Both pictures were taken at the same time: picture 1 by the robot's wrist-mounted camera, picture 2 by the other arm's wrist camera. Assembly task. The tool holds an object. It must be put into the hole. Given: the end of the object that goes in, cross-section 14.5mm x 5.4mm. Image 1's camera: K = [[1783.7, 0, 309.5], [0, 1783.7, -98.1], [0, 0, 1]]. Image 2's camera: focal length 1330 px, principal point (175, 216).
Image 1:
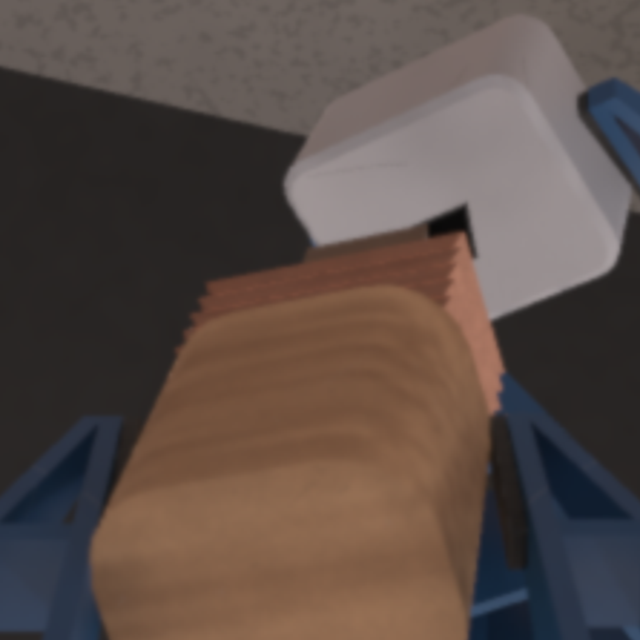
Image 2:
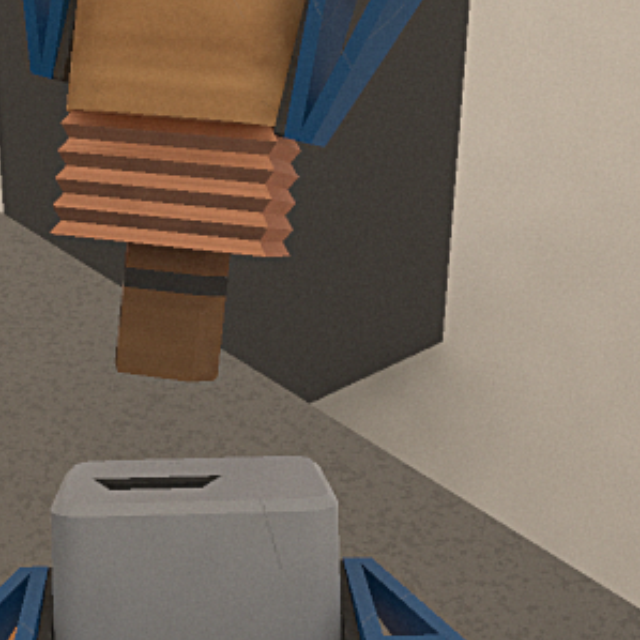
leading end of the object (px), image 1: (374, 255)
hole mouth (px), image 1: (423, 251)
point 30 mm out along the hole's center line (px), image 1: (365, 389)
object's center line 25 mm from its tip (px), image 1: (343, 363)
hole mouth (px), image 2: (156, 482)
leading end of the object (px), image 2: (159, 375)
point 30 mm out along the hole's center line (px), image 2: (150, 247)
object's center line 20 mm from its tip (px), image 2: (174, 224)
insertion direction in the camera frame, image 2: [0.03, 1.00, 0.01]
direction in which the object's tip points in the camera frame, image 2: [-0.10, 0.99, 0.00]
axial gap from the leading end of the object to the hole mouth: 12.8 mm
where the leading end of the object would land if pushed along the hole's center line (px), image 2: (162, 471)
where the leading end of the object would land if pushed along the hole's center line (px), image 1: (398, 203)
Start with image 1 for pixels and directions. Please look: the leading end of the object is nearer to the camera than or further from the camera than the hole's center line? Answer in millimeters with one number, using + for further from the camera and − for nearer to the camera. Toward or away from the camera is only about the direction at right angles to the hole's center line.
-4.7
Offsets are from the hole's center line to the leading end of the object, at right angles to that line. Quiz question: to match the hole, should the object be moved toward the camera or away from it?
Away from it
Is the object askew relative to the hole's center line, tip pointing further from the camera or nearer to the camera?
further
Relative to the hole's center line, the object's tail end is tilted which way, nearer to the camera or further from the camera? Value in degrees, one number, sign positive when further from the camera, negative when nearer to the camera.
-6
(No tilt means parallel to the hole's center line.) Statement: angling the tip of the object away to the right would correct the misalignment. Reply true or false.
true
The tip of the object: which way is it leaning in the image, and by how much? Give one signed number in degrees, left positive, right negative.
4°
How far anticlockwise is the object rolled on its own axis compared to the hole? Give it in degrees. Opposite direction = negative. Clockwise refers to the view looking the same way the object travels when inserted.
-15
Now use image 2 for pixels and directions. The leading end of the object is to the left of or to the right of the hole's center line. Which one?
right
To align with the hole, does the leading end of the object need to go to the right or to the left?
left
